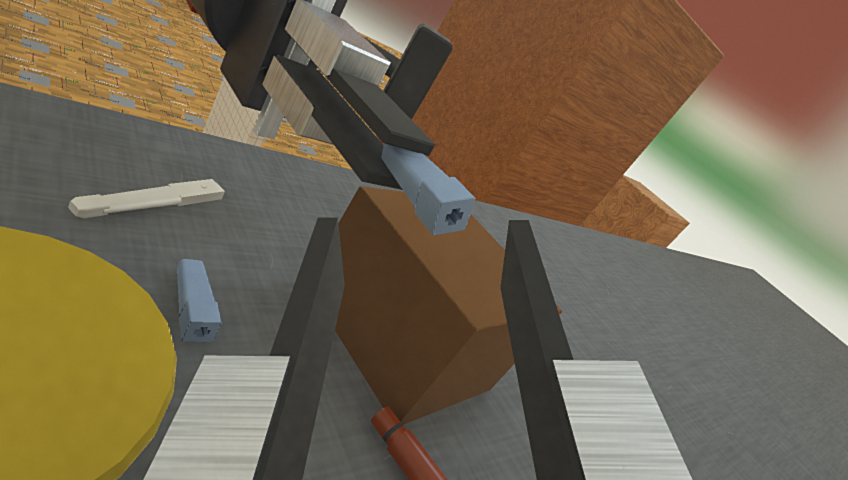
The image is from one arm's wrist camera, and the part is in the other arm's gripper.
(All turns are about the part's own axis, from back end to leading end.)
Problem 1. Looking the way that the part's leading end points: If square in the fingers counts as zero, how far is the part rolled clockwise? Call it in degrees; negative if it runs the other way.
19.7
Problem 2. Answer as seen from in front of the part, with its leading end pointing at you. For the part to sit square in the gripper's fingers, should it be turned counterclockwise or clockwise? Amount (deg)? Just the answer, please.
clockwise, 19.7°
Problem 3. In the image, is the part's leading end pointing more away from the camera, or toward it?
toward
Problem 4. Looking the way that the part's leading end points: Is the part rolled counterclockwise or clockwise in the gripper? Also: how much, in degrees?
clockwise, 19.7°
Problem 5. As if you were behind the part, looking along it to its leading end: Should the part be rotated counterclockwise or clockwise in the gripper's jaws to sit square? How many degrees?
counterclockwise, 19.7°
